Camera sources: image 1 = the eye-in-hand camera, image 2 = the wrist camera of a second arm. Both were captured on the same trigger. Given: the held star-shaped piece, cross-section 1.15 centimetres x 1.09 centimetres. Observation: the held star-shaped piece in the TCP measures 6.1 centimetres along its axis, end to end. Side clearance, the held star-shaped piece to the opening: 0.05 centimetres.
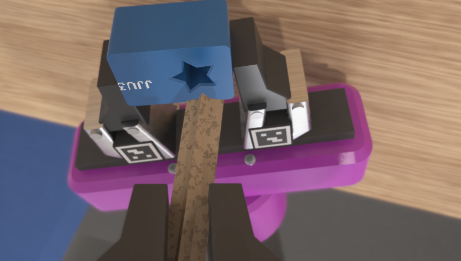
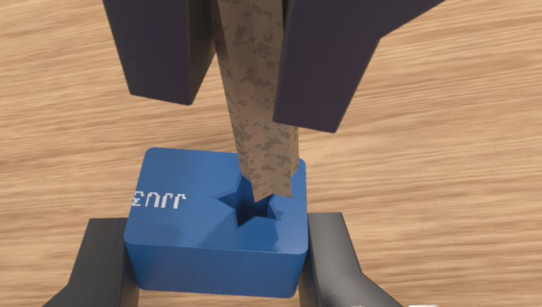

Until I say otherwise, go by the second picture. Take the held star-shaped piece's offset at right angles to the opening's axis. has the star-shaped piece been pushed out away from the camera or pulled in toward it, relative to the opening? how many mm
pulled in toward the camera, 1.3 mm
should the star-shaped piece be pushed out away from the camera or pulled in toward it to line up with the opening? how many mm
pushed out away from the camera, 1.3 mm
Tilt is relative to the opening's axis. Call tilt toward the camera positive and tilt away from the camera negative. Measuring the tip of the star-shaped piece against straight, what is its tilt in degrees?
-7°
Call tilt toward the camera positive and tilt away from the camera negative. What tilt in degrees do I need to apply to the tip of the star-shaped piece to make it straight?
+7°
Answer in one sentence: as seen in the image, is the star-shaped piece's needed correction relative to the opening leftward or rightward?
Its needed correction is leftward.
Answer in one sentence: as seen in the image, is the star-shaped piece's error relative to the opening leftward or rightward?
Its error is rightward.
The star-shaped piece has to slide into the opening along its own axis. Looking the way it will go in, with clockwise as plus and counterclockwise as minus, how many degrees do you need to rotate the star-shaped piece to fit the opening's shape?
-11°
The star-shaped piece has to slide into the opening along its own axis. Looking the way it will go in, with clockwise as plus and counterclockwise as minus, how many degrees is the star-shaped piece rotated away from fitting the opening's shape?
+11°
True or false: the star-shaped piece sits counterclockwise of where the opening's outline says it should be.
False.
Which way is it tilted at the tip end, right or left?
right
